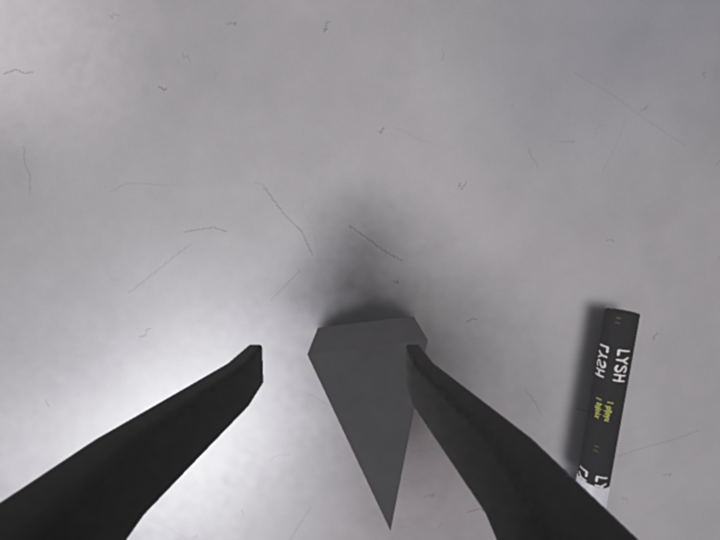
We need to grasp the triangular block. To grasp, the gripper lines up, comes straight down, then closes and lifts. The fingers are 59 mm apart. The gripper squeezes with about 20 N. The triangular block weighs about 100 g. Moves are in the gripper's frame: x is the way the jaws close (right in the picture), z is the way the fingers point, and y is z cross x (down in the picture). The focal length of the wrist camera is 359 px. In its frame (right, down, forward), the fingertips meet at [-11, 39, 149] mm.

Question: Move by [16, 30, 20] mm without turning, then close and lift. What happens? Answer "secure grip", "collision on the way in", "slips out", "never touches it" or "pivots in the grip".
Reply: secure grip

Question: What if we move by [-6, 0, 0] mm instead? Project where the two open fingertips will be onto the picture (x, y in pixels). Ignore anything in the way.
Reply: [249, 364] and [392, 364]

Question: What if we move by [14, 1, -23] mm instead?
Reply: [285, 393] and [454, 393]

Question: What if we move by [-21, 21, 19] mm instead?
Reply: [230, 391] and [356, 391]

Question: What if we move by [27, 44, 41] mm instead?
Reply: [334, 413] and [443, 413]

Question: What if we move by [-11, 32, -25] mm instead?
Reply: [217, 476] and [383, 476]

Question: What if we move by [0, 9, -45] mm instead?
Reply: [222, 455] and [425, 455]

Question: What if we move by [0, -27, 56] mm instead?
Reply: [287, 279] and [393, 279]
